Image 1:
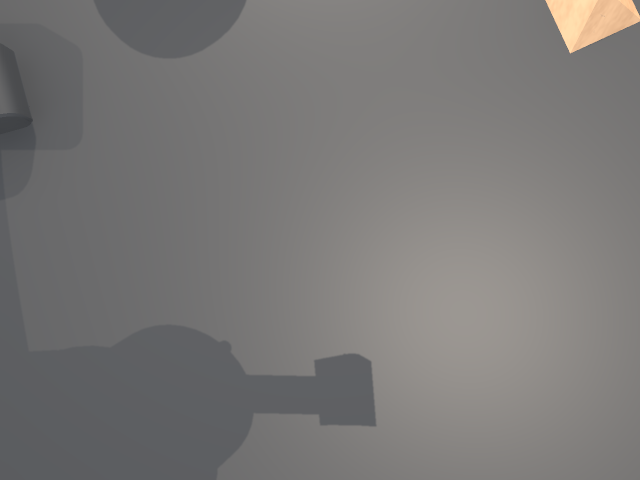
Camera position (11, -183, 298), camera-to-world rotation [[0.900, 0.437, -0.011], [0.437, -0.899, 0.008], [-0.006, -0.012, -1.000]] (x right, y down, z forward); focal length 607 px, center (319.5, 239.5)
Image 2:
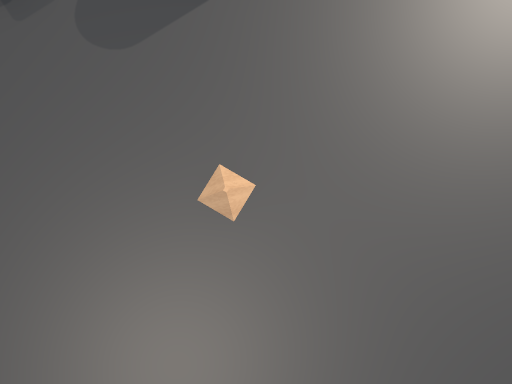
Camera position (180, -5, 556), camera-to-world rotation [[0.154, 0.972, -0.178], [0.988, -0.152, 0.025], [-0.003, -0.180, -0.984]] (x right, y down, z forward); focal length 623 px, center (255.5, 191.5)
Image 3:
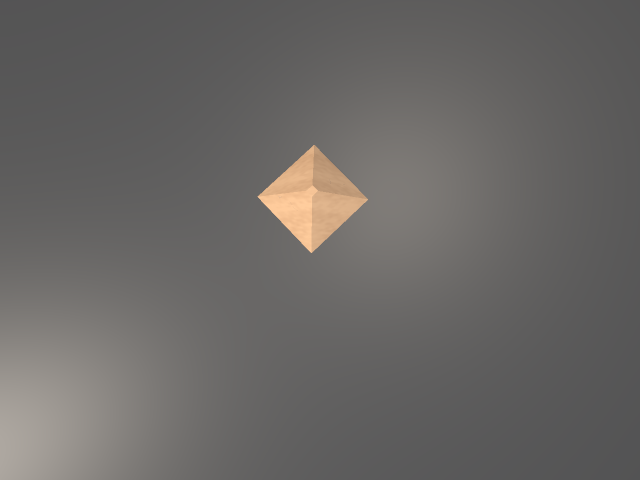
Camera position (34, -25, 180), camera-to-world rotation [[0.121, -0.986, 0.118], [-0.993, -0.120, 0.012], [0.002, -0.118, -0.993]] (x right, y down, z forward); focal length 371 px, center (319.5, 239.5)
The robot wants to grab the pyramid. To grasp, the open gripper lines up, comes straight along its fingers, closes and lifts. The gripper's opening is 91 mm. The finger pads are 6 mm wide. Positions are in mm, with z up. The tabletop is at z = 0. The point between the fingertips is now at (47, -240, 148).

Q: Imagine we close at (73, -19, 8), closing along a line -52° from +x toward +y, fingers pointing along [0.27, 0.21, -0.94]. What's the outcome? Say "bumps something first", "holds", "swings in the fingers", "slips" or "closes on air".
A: slips
